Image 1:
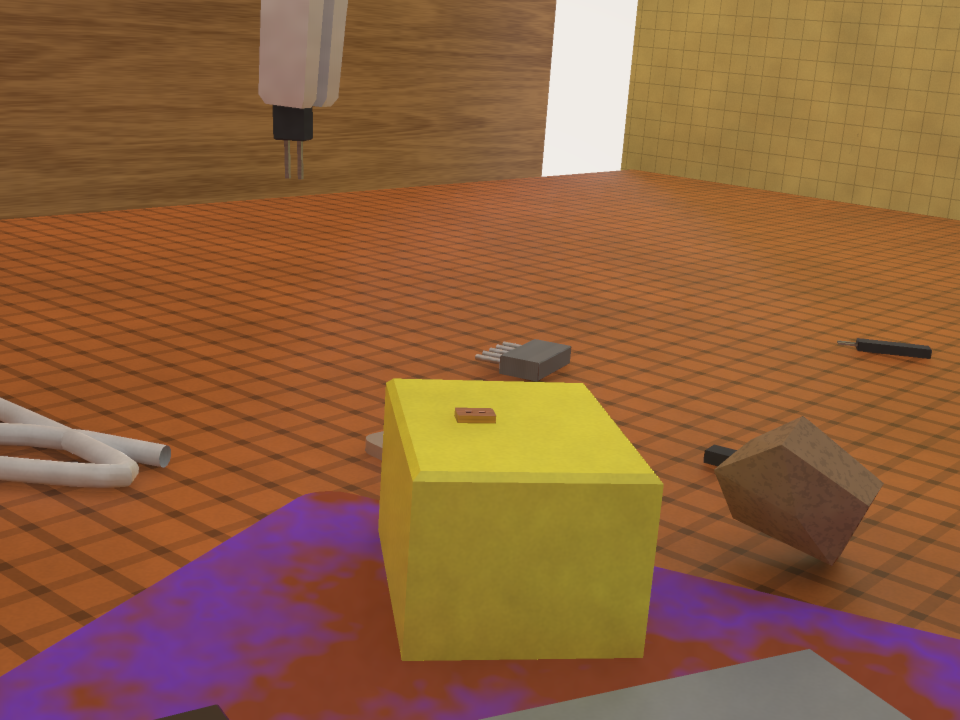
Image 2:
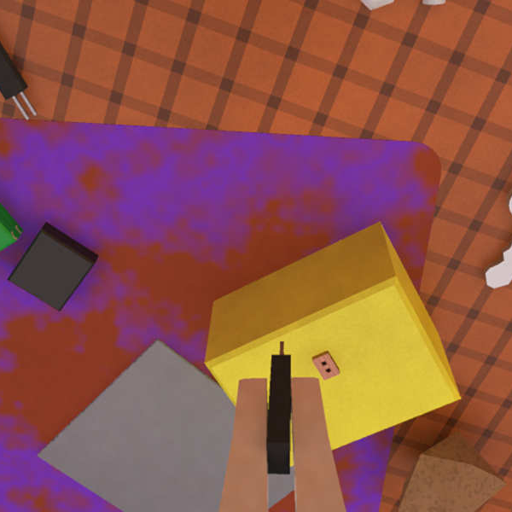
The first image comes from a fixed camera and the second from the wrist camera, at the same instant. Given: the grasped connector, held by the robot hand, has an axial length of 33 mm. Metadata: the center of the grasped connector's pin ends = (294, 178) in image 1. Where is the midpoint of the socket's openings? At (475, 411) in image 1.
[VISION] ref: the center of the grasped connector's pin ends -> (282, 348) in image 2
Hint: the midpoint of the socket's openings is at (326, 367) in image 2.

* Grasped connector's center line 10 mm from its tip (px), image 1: (292, 122)
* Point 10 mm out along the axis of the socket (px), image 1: (479, 361)
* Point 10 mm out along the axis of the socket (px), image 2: (328, 390)
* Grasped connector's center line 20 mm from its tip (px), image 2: (279, 409)
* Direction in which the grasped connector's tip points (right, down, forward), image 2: [0.06, -0.45, 0.89]
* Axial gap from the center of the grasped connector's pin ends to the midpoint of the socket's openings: 41.5 mm
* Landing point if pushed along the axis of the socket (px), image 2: (281, 252)
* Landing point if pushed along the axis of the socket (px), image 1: (287, 398)
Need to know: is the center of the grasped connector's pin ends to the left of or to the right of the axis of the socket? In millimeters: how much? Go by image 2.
9.5 mm left
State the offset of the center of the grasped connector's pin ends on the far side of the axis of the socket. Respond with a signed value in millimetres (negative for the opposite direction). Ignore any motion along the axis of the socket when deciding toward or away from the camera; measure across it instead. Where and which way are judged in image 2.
-34.3
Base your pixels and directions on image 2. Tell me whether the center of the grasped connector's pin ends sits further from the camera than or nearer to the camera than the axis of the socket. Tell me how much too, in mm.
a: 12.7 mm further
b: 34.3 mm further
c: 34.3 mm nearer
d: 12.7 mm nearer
c
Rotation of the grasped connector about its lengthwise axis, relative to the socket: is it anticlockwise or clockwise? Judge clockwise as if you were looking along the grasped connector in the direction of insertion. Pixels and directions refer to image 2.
Clockwise
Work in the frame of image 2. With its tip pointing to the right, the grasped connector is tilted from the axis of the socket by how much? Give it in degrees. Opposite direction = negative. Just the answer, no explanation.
1.2
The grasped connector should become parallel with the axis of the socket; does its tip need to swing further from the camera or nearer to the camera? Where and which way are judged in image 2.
Nearer
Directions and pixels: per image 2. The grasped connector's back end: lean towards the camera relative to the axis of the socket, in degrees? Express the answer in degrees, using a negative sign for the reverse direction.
2.9
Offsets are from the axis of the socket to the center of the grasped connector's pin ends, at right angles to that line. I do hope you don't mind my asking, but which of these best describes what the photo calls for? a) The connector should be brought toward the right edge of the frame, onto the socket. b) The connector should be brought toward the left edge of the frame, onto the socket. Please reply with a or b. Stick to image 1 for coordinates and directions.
a
